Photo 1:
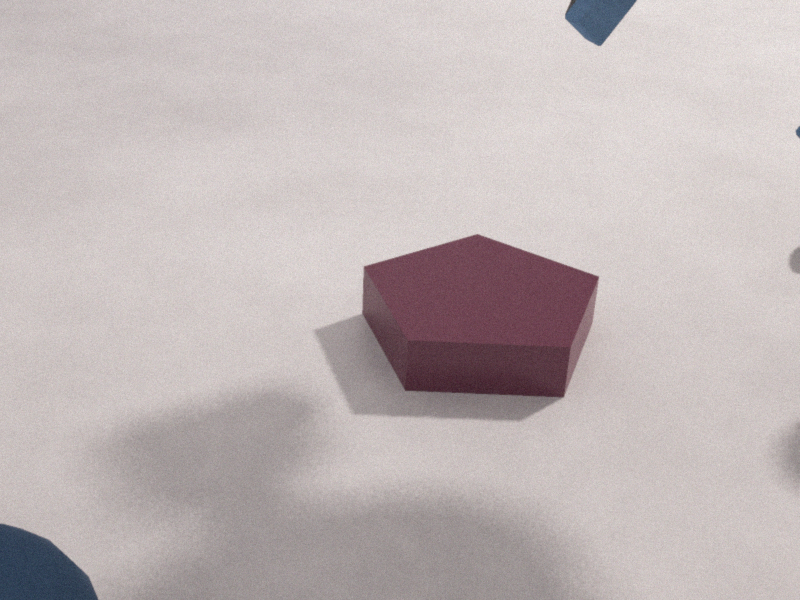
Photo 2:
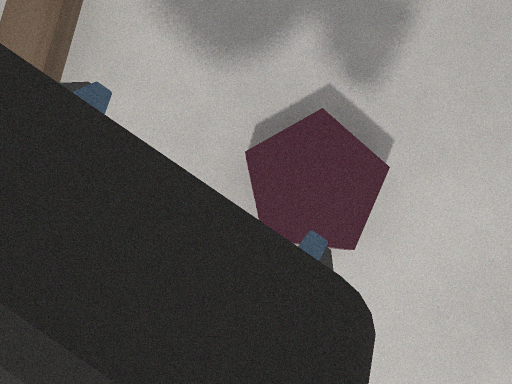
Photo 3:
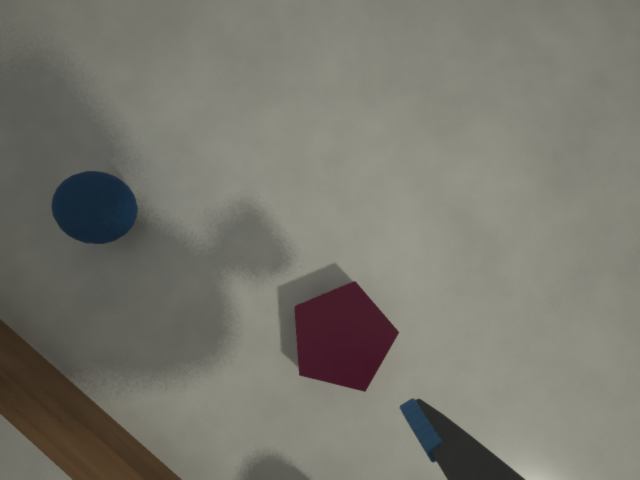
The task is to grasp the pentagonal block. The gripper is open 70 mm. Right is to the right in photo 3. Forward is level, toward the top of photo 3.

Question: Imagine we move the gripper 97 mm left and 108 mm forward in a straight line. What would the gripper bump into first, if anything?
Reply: Nothing
